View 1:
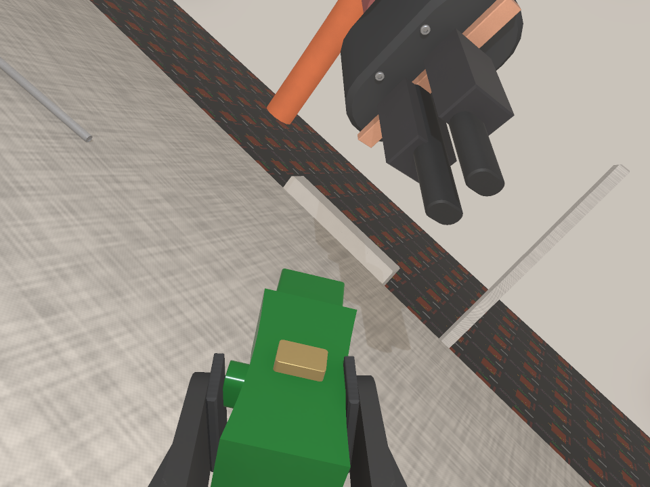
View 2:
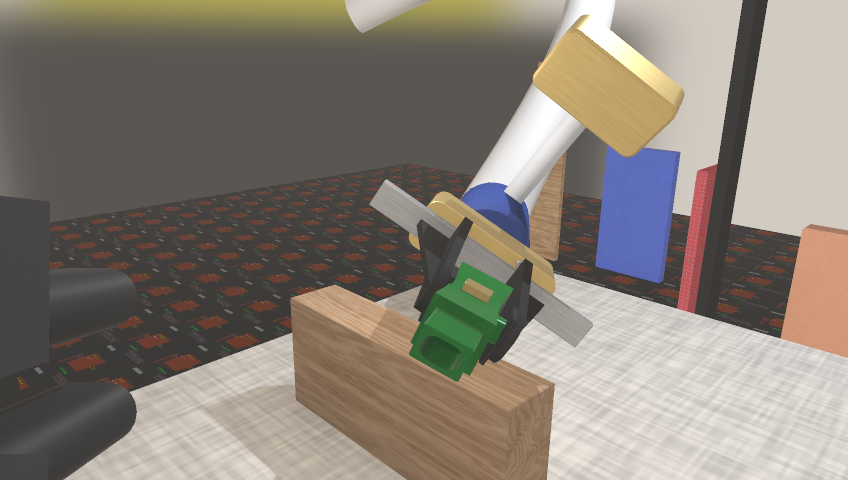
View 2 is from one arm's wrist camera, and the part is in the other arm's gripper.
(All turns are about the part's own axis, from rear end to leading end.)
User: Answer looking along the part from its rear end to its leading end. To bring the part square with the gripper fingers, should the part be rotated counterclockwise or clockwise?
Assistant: Counterclockwise
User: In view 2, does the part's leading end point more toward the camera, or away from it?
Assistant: Toward
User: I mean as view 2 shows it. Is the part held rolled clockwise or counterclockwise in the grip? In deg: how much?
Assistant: Counterclockwise, 9°
